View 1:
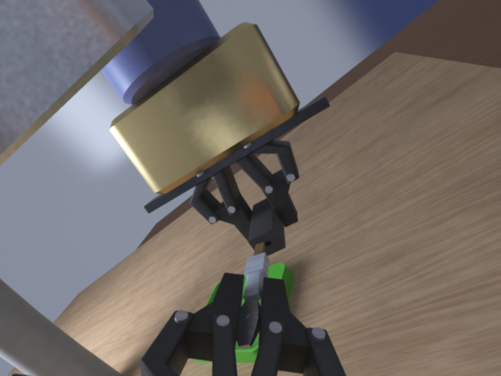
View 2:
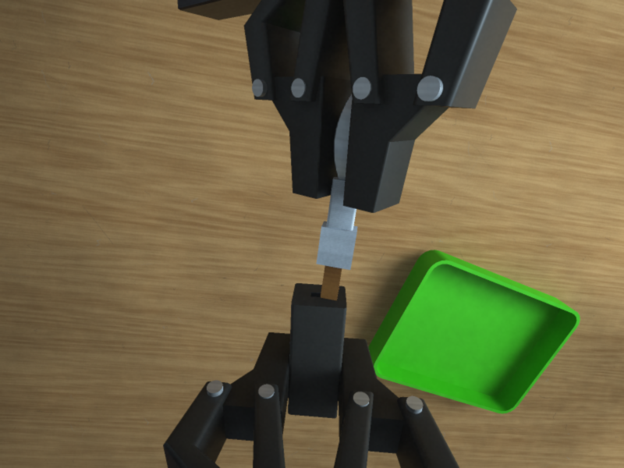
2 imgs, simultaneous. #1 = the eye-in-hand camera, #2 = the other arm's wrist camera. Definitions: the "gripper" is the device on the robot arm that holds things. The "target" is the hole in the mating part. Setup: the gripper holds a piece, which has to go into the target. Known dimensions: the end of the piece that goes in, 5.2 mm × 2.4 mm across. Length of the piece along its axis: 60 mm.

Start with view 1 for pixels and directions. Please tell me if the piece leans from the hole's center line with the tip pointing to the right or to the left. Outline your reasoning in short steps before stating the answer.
Tip at [260, 244]
50 mm back along its center line: [248, 322]
If it were straight, that would be at [256, 319]
The difference has a component of 7.6 px to the left
At about 2.47 px/mm, that's 7.6 / 2.47 = 3.1 mm
Its rear end leans asin(3.1 / 50) = 4° that way, so its tip points to the right
So: right
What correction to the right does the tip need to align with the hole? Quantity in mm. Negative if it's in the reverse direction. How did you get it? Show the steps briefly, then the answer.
Tip at [260, 244], hole at [266, 244]
Gap along the axis ≈ 0.4 mm
Pushed straight in, it lands at [260, 244]
Its miss has a component of 6.2 px to the left
Scale that way ≈ 1.76 px/mm
Offset = 6.2 / 1.76 = 3.5 mm
So: 3.5
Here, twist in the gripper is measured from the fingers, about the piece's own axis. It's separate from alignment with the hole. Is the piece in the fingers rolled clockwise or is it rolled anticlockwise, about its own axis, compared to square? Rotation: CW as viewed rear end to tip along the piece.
anticlockwise
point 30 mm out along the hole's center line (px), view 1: [265, 283]
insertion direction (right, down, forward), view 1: [0.08, -0.40, 0.91]
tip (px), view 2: [328, 297]
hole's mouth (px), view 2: [319, 294]
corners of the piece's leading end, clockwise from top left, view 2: [321, 293], [337, 297], [336, 300], [320, 297]
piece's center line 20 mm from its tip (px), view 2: [338, 238]
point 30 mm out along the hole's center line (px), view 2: [324, 204]
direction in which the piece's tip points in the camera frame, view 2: [-0.12, 0.94, 0.32]
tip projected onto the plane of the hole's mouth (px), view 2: [328, 298]
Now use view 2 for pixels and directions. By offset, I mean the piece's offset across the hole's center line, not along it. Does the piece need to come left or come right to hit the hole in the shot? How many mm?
Left, 3.0 mm
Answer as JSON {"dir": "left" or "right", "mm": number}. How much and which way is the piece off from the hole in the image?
{"dir": "right", "mm": 3.0}
